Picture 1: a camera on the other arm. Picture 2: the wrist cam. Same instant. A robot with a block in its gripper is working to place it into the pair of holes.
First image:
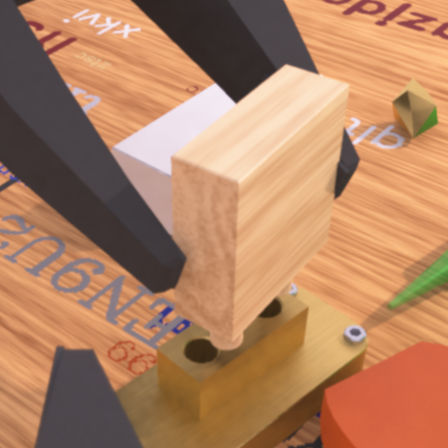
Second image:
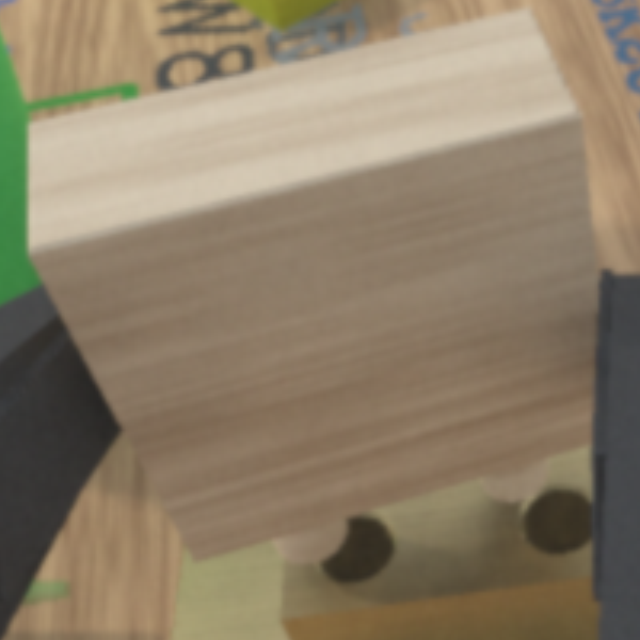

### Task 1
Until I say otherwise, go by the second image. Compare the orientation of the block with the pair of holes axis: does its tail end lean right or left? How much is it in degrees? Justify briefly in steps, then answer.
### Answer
Leading end at (414, 504)
50 mm back along its center line: (328, 211)
If it were straight, that would be at (323, 212)
The difference has a component of 4.5 px right
At about 10.73 px/mm, that's 4.5 / 10.73 = 0.4 mm
Its tail end leans asin(0.4 / 50) = 0° that way
Answer: 0°
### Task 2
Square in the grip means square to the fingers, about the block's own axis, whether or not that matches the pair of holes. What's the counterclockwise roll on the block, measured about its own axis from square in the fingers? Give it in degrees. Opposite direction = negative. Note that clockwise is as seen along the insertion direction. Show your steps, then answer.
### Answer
Across its leading end, its midline runs from (277, 545) to (547, 465)
Square in the fingers, that would run from (278, 508) to (552, 500)
So it's rolled about 18° counterclockwise
Answer: 18
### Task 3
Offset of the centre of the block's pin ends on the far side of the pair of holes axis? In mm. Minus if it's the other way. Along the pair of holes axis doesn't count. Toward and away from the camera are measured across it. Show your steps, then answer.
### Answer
The second image: leading end at (414, 504), pair of holes at (457, 532)
The first image: leading end at (251, 312), pair of holes at (234, 326)
Let g be the gap along the axis, d the offset away from the second image's camera, and s the offset to the right in the second image
s ≈ -4.0 mm
In the second image it looks 4.7 mm out along the axis: 0.55 g + 0.83 d + 0.02 s = 4.7
In the first image it looks 4.1 mm out along the axis: 0.71 g - 0.35 d - 0.61 s = 4.1
Solving: g = 3.9 mm, d = 3.2 mm
Answer: 3.2
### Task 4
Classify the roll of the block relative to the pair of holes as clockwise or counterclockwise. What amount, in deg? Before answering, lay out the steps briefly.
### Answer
Across its leading end, its midline runs from (277, 545) to (547, 465)
Matched to the pair of holes, that would run from (276, 522) to (551, 486)
So it's rolled about 11° counterclockwise
Answer: Counterclockwise, 11°
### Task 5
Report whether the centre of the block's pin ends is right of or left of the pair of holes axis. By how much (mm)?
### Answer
Left, 4.0 mm
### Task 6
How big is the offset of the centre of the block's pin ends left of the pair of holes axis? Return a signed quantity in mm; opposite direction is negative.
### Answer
4.0
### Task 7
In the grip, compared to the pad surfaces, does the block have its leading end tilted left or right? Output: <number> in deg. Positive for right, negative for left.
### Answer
3
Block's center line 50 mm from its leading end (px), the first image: (261, 161)
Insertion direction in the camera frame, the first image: [0.04, 0.70, 0.71]
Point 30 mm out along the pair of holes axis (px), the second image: (415, 380)
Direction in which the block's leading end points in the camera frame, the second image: [0.05, 0.70, 0.71]
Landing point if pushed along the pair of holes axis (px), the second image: (420, 522)
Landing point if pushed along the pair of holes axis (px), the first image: (251, 323)
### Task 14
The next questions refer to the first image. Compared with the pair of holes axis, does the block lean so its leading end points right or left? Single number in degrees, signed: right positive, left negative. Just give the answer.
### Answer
0
